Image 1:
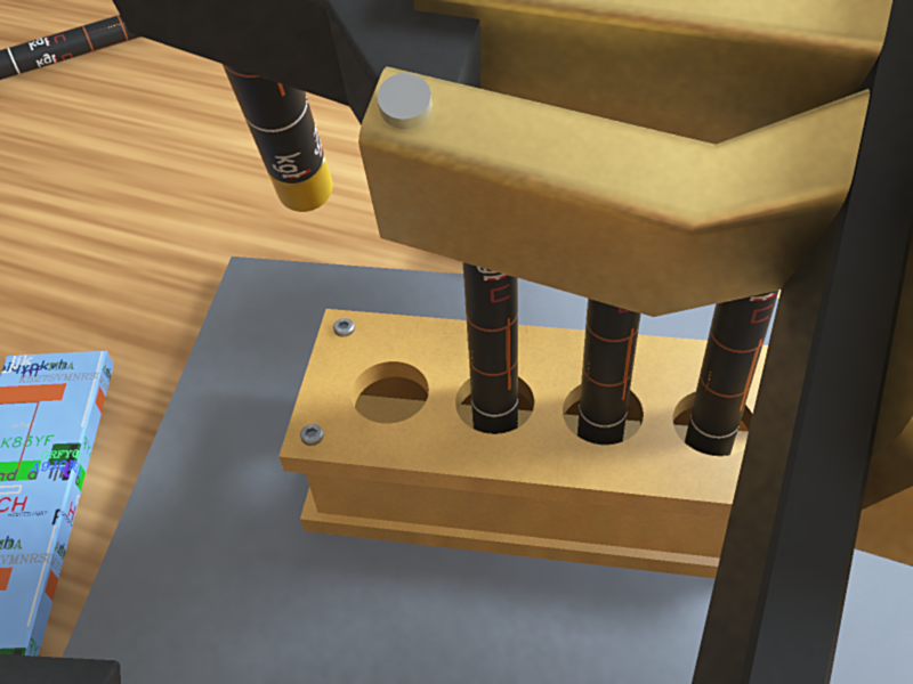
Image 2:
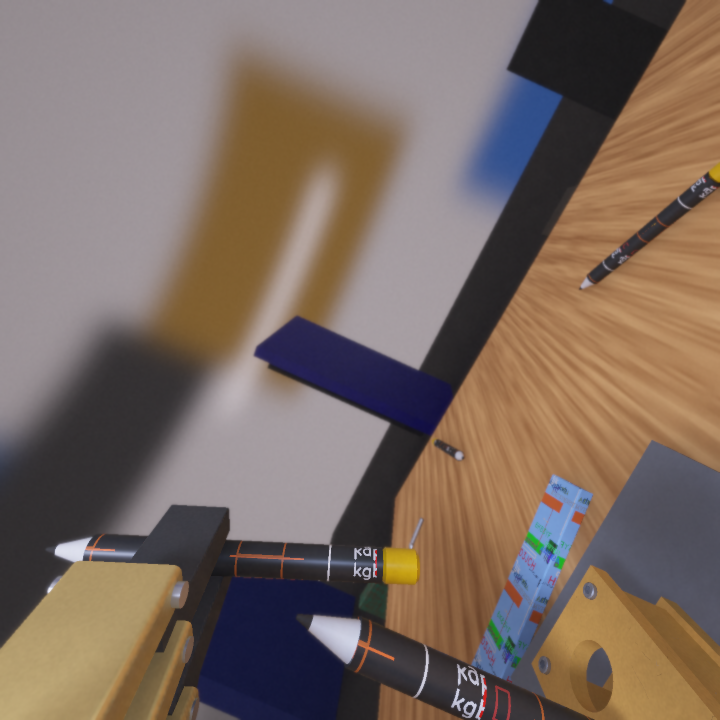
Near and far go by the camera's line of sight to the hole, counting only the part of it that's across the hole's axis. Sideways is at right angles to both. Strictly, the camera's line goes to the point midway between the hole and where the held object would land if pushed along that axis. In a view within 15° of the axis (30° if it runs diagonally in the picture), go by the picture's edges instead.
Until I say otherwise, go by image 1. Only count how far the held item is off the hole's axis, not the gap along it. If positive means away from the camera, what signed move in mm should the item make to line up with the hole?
-6 mm
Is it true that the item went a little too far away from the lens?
Yes
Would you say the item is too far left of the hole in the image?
Yes
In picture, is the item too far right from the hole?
No
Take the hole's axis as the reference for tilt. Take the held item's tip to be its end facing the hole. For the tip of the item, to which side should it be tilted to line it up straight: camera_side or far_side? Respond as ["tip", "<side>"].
["tip", "camera_side"]
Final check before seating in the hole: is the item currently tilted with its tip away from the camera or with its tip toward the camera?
It is tilted with its tip 20° away from the camera.
